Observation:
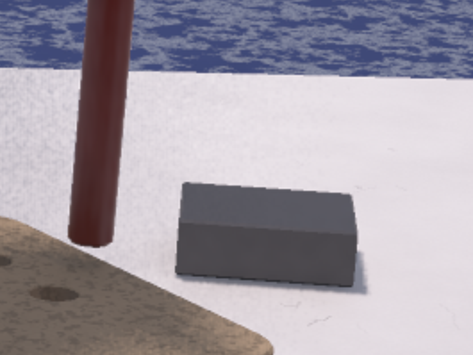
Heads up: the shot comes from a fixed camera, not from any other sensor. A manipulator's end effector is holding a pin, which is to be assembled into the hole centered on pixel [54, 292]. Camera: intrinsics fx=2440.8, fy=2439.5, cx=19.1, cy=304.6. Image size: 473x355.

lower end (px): [89, 243]
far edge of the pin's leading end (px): [90, 238]
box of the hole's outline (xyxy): [29, 285, 79, 300]
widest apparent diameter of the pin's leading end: 37 px
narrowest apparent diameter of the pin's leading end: 9 px
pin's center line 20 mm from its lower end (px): [102, 97]
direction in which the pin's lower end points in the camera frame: [-0.08, 0.96, 0.26]
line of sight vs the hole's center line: 72°
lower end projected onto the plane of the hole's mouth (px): [88, 267]

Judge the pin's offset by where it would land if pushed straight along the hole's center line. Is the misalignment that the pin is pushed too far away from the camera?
Yes

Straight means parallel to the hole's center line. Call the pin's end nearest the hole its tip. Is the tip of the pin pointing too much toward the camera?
Yes

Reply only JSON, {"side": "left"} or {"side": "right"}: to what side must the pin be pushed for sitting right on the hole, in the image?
{"side": "left"}
